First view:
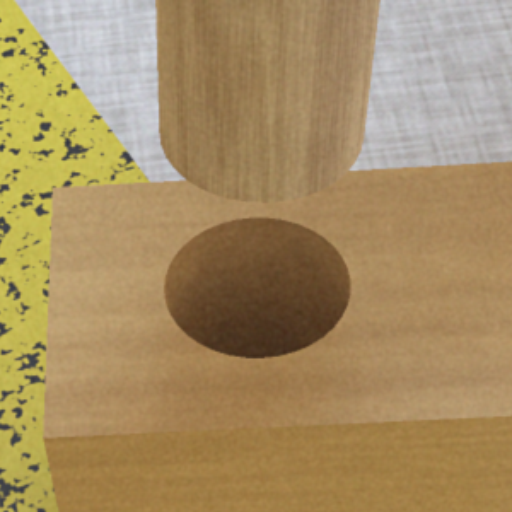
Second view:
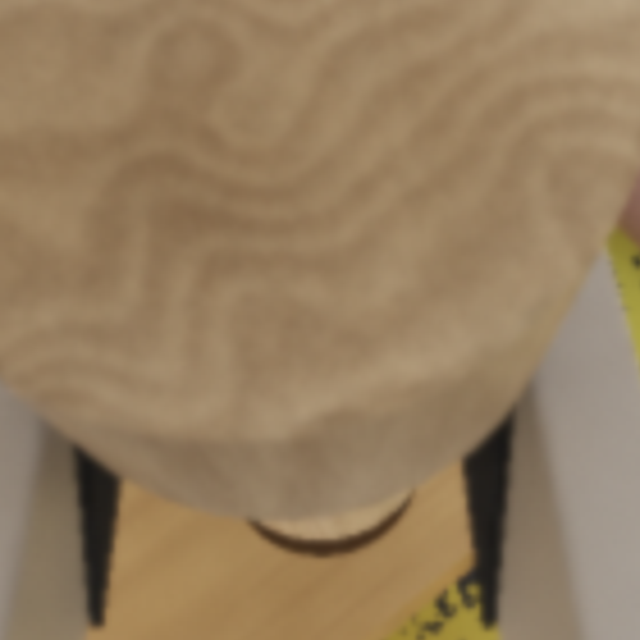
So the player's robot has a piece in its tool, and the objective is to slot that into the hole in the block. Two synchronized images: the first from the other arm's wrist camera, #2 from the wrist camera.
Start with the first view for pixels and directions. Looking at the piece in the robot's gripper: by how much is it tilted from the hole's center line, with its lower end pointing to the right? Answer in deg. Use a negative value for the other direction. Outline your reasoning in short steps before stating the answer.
Lower end at (261, 130)
10 mm back along its center line: (264, 60)
If it were straight, that would be at (260, 61)
The difference has a component of 3.6 px to the right
At about 9.24 px/mm, that's 3.6 / 9.24 = 0.4 mm
Its top leans asin(0.4 / 10) = 2° that way, so its lower end points to the left
=> -2
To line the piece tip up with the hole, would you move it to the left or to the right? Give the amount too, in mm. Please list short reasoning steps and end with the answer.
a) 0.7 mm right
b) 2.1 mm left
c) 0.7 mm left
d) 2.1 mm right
Lower end at (261, 130), hole at (256, 285)
Gap along the axis ≈ 25.7 mm
Pushed straight in, it lands at (262, 280)
Its miss has a component of 5.3 px to the right
Scale that way ≈ 7.86 px/mm
Offset = 5.3 / 7.86 = 0.7 mm
=> c
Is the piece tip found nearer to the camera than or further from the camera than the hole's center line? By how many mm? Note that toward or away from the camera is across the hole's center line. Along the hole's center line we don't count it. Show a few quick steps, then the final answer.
Lower end at (261, 130), hole at (256, 285)
Gap along the axis ≈ 25.7 mm
Pushed straight in, it lands at (262, 280)
Its miss has a component of 5.1 px further from the camera
Scale that way ≈ 5.9 px/mm
Offset = 5.1 / 5.9 = 0.9 mm
=> Further, 0.9 mm
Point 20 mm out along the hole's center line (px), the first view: (255, 172)
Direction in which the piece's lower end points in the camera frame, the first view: [0.04, 0.61, 0.79]
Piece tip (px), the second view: (319, 427)
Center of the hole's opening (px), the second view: (321, 455)
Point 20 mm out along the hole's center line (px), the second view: (320, 426)
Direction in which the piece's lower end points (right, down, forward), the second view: [0.04, 0.29, 0.96]
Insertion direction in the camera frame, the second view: [0.02, 0.32, 0.95]
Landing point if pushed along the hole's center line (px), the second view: (321, 465)
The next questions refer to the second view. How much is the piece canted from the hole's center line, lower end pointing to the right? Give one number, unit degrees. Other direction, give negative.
1
